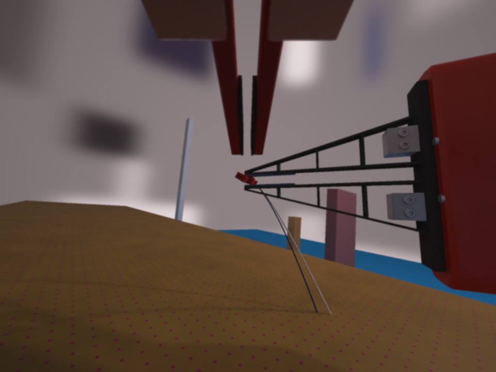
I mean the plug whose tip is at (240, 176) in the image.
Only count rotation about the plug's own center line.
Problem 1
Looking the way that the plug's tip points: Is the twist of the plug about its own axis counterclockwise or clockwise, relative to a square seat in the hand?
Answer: Counterclockwise
